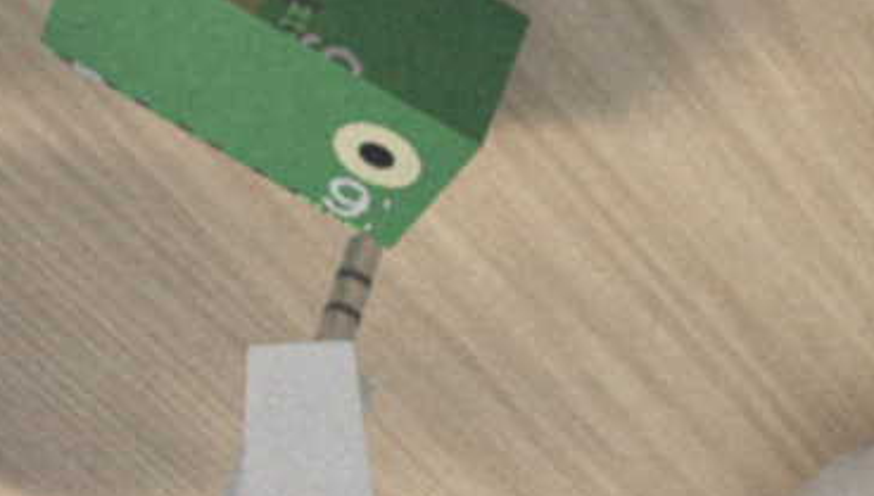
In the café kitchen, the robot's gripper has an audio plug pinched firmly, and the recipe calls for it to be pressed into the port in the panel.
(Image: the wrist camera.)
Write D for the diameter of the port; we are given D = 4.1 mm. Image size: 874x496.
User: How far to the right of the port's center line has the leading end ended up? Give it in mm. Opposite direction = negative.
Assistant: 2.5
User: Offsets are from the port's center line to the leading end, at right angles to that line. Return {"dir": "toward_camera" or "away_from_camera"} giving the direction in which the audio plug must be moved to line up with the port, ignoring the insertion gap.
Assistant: {"dir": "toward_camera"}
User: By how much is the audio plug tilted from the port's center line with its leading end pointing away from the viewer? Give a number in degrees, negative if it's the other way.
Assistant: -3
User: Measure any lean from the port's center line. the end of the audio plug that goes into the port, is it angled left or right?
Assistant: left
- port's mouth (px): (376, 155)
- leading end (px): (366, 240)
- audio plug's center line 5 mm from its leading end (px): (351, 286)
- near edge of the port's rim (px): (381, 144)
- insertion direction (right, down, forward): [0.38, -0.63, 0.68]
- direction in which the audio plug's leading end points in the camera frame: [0.31, -0.70, 0.64]
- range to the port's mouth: 12.3 cm
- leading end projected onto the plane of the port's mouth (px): (397, 170)
